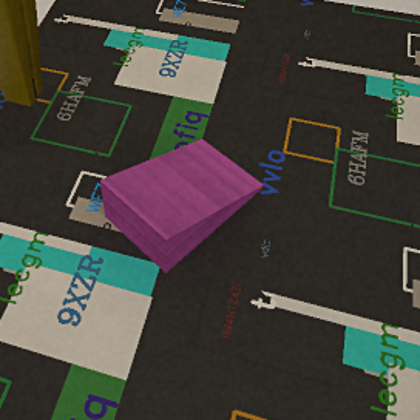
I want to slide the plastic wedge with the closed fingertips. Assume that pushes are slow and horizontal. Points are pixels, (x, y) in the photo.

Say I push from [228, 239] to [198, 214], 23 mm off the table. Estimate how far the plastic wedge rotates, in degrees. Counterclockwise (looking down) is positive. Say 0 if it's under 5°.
0
